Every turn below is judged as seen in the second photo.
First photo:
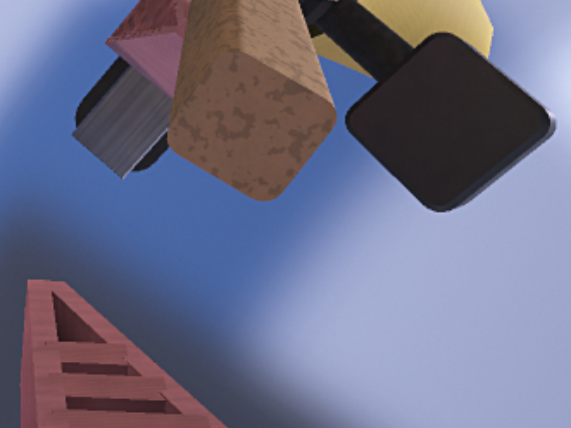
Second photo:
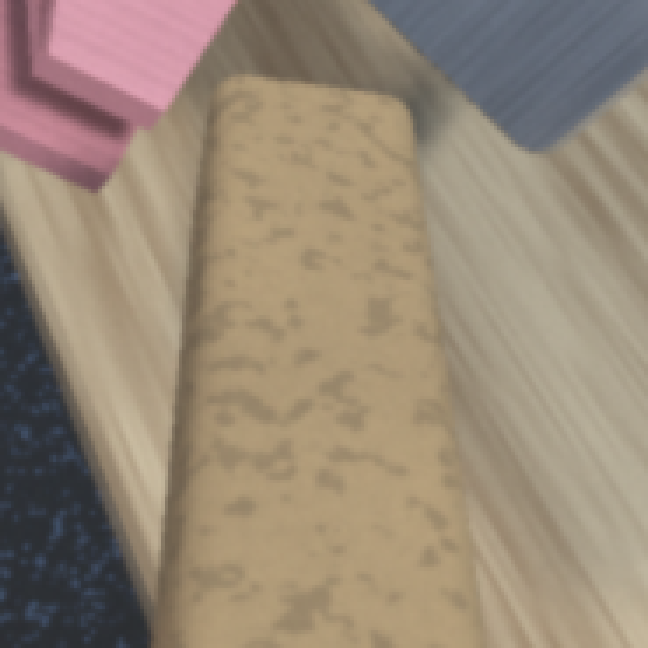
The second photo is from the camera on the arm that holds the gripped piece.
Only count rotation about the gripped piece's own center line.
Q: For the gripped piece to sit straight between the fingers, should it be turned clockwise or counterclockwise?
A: Counterclockwise

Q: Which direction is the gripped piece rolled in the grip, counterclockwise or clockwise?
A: Clockwise

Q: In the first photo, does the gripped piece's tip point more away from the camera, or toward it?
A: Toward
